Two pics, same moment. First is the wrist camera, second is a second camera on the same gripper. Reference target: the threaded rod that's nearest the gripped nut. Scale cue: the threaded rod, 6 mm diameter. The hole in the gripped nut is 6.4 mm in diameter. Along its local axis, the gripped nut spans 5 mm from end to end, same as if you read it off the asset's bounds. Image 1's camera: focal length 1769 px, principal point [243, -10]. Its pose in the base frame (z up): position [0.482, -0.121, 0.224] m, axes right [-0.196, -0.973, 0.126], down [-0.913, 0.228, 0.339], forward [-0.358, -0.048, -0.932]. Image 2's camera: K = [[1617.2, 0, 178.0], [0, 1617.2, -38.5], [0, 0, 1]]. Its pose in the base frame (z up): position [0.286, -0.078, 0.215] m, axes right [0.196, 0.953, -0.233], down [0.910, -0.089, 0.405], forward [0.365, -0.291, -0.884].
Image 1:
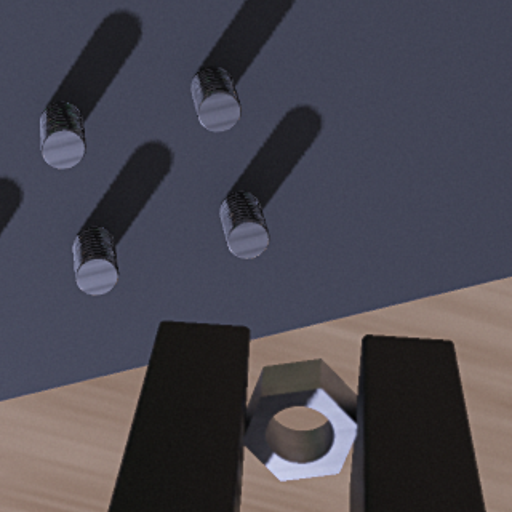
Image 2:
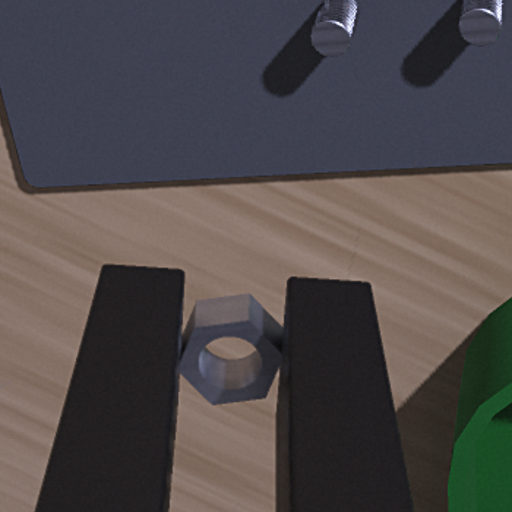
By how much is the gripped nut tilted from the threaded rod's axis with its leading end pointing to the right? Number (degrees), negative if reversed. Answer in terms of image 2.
-9
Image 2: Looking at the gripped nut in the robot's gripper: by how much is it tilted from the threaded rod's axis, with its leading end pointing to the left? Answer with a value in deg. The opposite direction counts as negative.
9
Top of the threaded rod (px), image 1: [219, 112]
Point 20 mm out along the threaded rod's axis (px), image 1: [238, 179]
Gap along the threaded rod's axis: 69 mm
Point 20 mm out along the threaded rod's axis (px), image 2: [307, 107]
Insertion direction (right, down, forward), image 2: [0.23, -0.40, 0.88]
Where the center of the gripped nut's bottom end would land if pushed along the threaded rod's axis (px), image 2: [330, 39]
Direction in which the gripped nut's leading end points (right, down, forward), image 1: [0.05, -0.38, 0.92]
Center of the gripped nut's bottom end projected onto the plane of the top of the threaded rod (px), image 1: [220, 112]
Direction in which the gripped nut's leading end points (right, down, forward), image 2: [0.05, -0.38, 0.92]
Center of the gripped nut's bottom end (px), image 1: [301, 402]
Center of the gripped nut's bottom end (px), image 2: [231, 333]
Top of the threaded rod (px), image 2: [330, 39]
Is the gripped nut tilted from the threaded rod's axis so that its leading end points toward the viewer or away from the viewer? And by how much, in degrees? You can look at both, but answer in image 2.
Away, 5°
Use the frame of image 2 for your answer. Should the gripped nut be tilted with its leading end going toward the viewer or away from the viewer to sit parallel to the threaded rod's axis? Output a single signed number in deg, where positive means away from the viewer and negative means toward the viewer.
-5
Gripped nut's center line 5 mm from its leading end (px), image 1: [300, 434]
